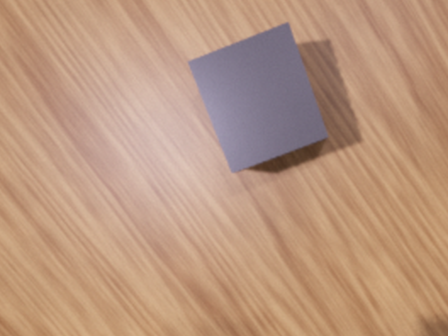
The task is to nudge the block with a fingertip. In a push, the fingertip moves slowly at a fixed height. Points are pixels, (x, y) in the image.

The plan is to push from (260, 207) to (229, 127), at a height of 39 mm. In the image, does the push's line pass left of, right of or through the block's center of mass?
Left of it

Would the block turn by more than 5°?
Yes
